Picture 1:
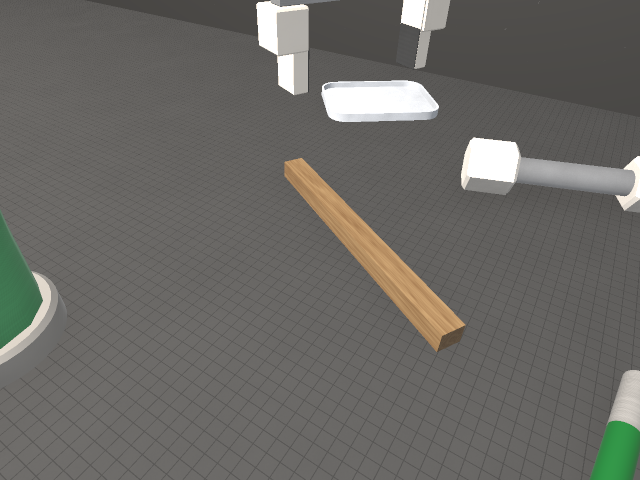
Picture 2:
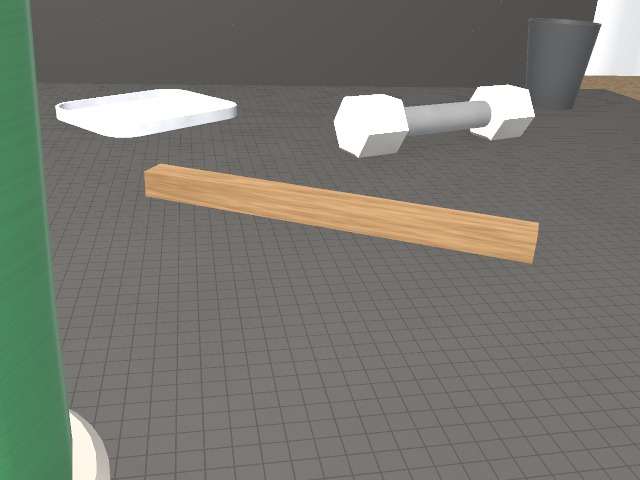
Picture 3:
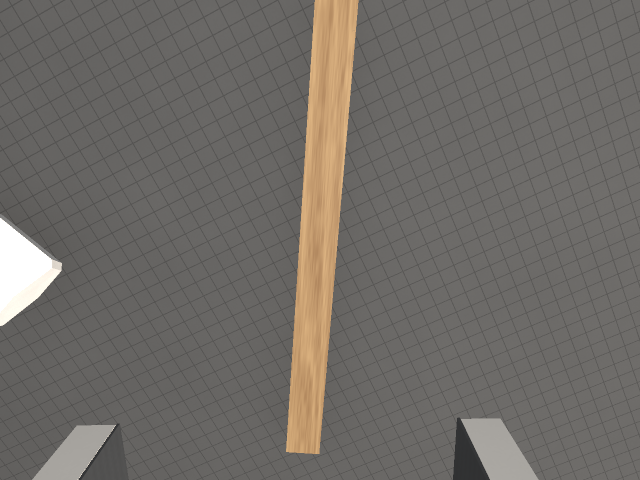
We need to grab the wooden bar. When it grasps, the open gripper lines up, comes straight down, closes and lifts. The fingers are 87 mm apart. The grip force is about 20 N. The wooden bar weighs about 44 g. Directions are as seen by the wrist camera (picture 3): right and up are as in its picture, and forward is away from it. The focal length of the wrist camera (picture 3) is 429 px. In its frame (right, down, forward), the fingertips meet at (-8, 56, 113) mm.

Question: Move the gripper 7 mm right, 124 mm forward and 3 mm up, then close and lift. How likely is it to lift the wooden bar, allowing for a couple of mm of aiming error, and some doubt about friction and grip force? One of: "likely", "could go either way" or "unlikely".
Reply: likely
